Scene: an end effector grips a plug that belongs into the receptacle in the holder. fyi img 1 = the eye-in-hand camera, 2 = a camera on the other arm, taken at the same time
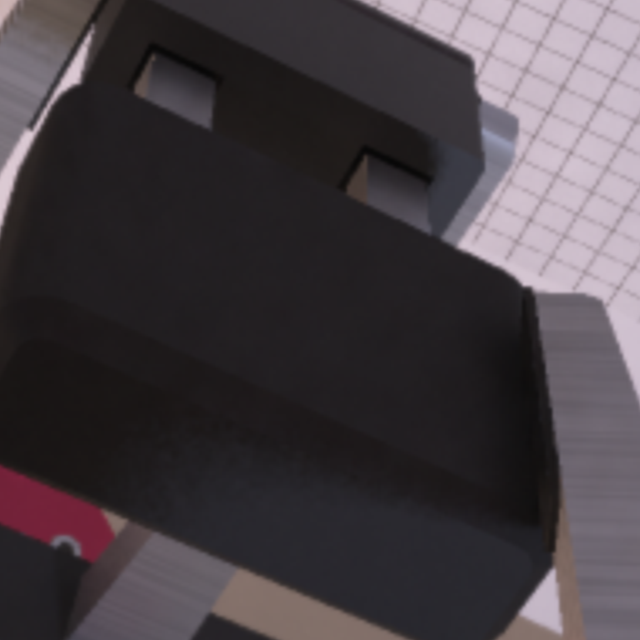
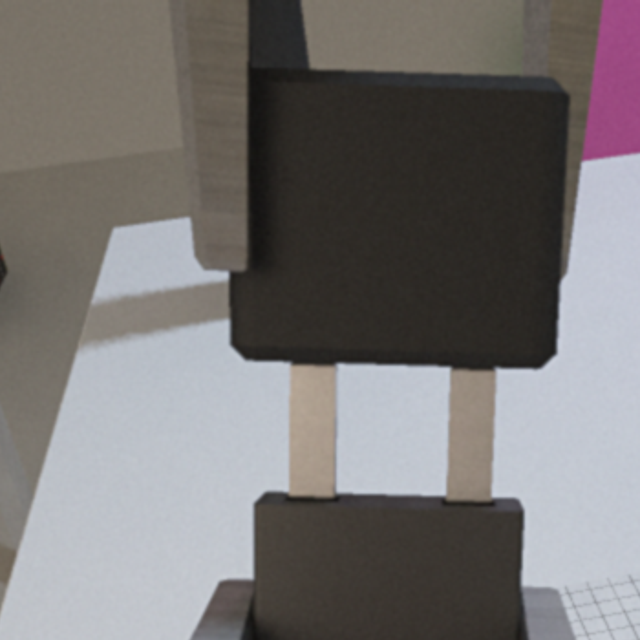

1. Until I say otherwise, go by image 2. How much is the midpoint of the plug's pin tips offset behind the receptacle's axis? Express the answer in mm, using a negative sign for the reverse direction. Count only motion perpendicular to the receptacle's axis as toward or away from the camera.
0
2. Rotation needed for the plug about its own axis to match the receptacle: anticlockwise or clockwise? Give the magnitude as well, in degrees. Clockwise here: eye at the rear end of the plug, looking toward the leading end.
0 degrees
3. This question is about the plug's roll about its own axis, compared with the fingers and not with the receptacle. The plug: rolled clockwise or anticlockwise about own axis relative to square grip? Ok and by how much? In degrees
26 degrees clockwise
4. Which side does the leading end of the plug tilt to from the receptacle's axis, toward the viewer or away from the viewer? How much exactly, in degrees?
0 degrees
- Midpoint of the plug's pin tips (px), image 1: (282, 132)
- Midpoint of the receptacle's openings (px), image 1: (281, 133)
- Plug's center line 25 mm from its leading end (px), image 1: (272, 272)
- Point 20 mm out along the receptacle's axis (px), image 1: (274, 241)
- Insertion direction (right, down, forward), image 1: [0.02, -0.49, 0.87]
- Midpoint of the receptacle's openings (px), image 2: (390, 500)
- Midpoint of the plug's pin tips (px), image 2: (390, 499)
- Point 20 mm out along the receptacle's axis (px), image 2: (393, 357)
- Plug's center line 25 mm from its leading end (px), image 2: (394, 319)
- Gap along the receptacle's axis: 0 mm
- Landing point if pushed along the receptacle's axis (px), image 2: (390, 500)
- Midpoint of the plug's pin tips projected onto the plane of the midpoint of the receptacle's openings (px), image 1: (282, 131)
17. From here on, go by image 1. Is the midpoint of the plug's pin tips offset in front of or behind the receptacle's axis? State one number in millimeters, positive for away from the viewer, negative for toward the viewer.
0
